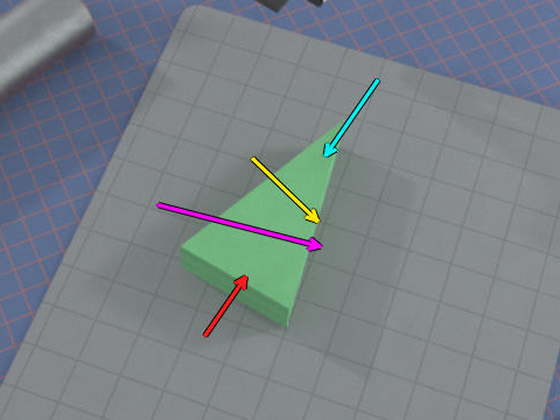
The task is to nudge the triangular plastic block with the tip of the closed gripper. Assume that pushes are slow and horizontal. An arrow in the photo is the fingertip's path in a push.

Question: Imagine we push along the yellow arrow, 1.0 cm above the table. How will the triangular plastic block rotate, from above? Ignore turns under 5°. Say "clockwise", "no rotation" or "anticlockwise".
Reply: clockwise
